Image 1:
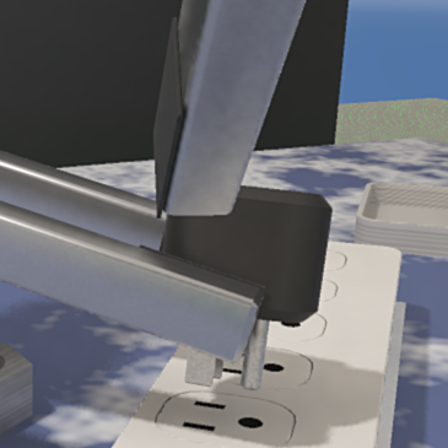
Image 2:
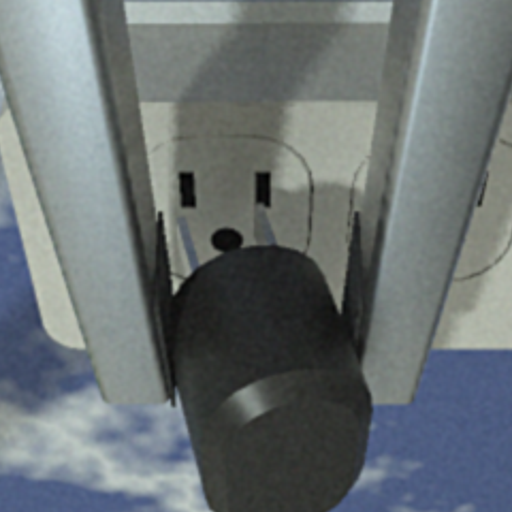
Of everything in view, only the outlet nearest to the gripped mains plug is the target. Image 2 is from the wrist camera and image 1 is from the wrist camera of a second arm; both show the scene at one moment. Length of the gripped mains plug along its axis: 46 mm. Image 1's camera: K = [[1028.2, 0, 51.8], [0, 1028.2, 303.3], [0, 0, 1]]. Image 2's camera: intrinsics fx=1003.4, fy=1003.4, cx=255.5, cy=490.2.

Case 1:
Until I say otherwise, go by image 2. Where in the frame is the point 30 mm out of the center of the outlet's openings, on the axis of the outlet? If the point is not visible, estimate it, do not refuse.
[222, 342]
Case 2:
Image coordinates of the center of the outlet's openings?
[226, 214]
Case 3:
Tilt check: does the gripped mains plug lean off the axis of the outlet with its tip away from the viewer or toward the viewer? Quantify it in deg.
Toward, 0.8°
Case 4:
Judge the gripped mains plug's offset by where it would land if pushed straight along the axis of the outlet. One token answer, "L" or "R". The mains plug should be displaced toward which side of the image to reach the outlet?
R
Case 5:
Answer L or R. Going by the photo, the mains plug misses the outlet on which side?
L
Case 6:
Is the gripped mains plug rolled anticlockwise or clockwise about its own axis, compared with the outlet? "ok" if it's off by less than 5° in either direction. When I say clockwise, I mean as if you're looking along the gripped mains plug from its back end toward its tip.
ok
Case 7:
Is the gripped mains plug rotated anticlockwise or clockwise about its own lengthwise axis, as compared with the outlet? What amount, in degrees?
0.0°
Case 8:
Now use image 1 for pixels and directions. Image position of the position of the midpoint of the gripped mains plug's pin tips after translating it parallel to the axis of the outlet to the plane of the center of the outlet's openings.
[222, 419]
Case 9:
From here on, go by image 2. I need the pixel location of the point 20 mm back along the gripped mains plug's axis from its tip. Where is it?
[248, 335]
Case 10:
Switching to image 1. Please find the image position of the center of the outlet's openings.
[225, 418]
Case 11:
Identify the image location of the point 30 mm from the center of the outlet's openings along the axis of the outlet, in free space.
[234, 299]
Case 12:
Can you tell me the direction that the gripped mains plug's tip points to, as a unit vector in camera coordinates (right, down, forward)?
[-0.11, 0.99, 0.12]
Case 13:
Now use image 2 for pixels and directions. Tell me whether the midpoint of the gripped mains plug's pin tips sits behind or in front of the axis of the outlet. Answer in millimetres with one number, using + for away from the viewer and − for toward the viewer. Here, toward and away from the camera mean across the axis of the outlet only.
-1
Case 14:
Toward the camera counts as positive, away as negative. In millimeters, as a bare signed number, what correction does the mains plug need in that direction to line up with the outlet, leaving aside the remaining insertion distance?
-1
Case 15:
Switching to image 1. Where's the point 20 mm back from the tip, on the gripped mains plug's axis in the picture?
[236, 300]
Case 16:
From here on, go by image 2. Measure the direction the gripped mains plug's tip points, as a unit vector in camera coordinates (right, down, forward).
[-0.24, -0.81, 0.53]
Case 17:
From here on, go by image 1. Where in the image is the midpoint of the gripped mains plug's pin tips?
[224, 384]
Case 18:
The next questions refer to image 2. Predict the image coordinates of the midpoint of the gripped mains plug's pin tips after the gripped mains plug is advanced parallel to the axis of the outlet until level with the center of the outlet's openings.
[221, 211]
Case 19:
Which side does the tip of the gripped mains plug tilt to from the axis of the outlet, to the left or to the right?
Left
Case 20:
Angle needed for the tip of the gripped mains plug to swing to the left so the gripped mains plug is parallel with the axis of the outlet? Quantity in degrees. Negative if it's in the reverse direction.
-13.8
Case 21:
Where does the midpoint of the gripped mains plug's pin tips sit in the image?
[220, 247]
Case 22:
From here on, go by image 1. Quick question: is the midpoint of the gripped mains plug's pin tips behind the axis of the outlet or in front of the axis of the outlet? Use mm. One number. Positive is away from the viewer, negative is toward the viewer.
-1
